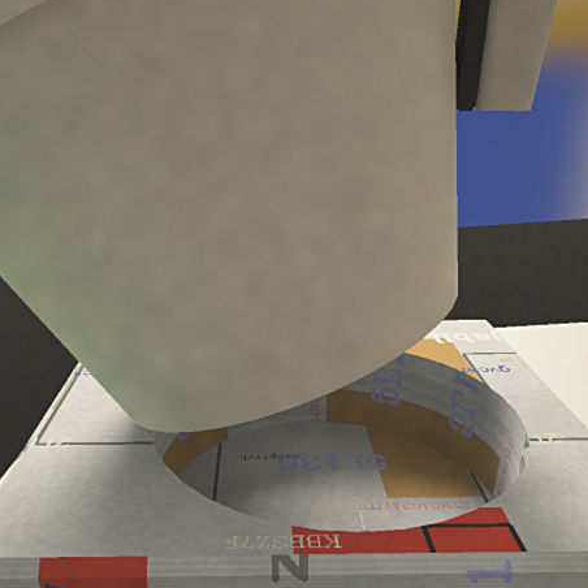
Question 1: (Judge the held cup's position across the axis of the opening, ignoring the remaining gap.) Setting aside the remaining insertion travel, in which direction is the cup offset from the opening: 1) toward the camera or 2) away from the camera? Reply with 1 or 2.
2
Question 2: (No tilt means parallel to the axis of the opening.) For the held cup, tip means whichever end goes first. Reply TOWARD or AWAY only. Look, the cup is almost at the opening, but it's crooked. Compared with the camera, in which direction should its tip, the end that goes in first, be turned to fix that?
AWAY
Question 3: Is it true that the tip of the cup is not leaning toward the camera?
No
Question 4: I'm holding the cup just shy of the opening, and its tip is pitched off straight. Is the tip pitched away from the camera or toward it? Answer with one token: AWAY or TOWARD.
TOWARD
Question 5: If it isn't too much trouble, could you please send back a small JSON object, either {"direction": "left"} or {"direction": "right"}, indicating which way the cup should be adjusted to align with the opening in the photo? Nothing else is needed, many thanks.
{"direction": "right"}
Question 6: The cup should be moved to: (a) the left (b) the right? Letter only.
b
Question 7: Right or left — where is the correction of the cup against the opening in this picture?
Right
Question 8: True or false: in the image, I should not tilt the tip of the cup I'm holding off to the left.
False
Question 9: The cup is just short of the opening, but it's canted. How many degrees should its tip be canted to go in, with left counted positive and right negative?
+22°
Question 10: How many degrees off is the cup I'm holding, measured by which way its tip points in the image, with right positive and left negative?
22°
